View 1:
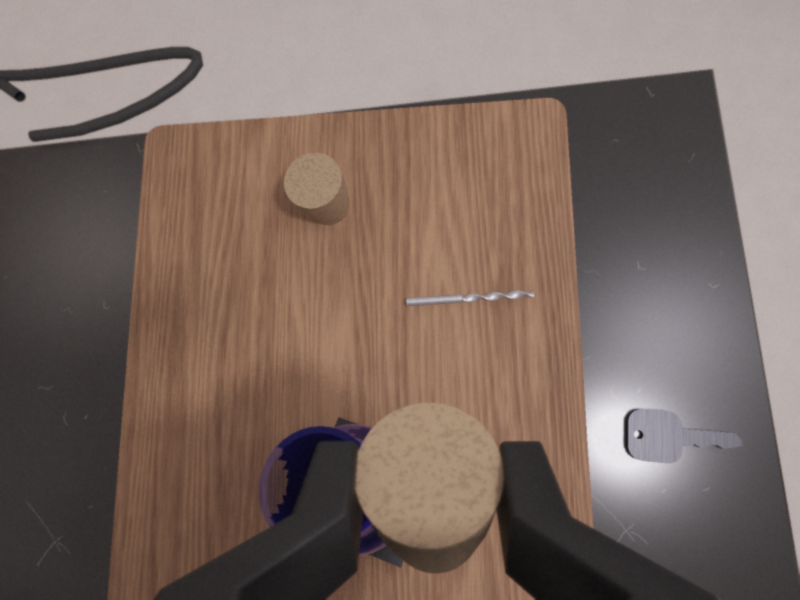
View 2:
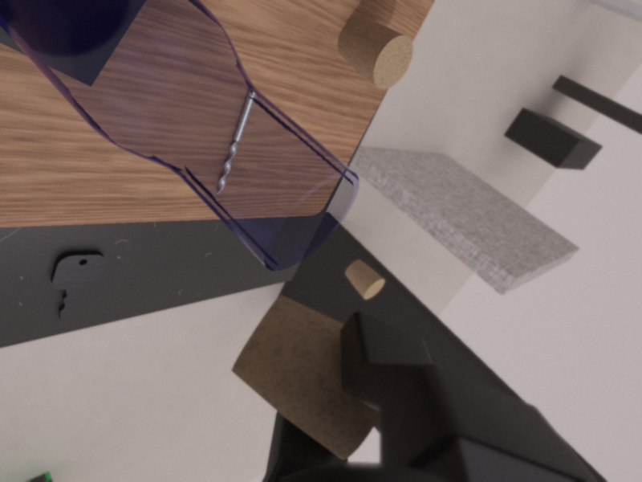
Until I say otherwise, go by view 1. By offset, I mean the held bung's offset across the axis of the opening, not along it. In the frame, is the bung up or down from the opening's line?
It's down from the line in the frame.
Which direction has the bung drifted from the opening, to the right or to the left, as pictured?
It has drifted to the right.
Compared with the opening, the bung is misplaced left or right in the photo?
Right
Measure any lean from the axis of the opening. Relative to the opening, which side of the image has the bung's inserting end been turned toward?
Right
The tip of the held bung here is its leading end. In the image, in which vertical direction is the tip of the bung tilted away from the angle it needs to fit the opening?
Down
